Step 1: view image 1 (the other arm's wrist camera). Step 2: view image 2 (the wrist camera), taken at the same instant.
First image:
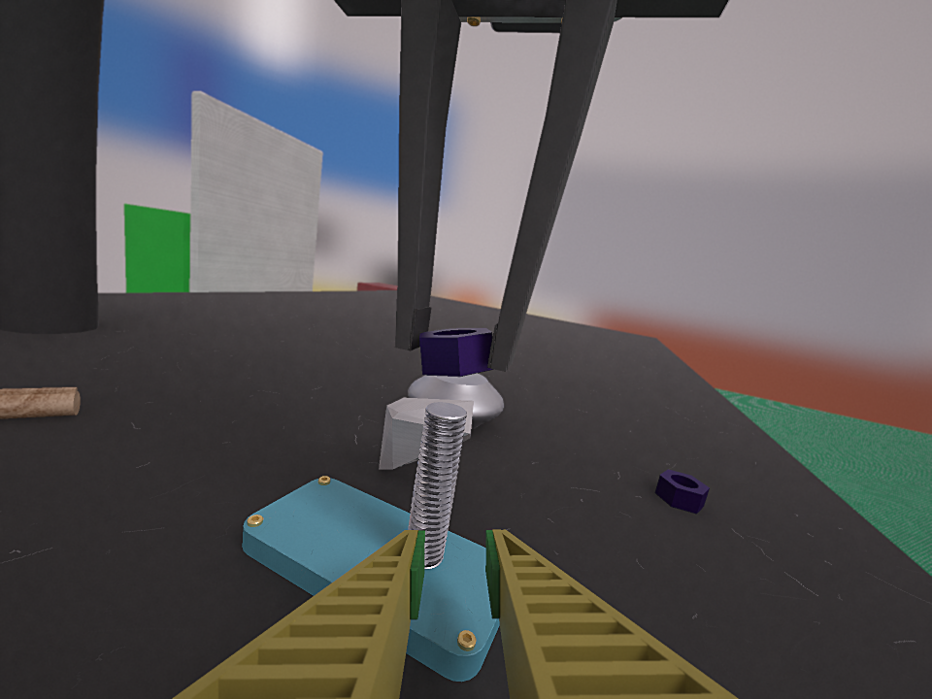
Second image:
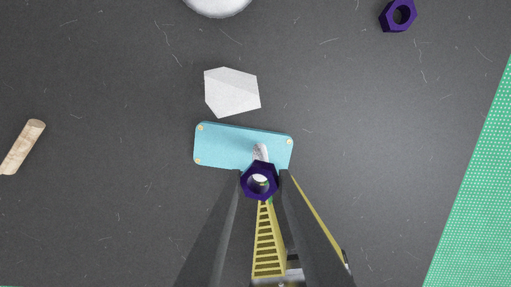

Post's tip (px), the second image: (261, 174)
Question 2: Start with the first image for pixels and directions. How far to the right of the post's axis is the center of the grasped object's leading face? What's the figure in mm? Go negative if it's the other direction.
1.4
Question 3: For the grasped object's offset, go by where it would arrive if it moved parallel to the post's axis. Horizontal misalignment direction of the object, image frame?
right
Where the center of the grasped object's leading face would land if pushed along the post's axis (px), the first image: (451, 405)
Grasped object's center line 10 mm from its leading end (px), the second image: (258, 182)
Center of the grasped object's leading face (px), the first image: (457, 368)
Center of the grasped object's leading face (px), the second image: (261, 176)
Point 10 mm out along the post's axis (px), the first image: (450, 383)
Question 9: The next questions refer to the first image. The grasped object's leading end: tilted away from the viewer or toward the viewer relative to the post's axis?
Toward
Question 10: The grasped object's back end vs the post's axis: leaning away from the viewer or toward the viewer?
Away
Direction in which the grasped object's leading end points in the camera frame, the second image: [0.22, -0.31, 0.93]
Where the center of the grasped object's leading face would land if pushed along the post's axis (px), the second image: (261, 168)
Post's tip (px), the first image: (446, 409)
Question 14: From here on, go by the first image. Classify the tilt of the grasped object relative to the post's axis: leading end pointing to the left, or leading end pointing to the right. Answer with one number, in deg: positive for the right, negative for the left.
12.4
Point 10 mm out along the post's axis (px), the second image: (261, 179)
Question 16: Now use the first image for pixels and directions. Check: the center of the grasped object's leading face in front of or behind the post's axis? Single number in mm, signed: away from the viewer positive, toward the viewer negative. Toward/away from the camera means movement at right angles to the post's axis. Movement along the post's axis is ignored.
5.1
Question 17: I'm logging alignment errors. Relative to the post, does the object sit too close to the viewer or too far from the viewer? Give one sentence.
It sits too far from the viewer.
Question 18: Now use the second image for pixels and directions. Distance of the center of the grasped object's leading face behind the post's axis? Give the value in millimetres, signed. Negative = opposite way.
-5.3
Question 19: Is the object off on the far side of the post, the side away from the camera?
No
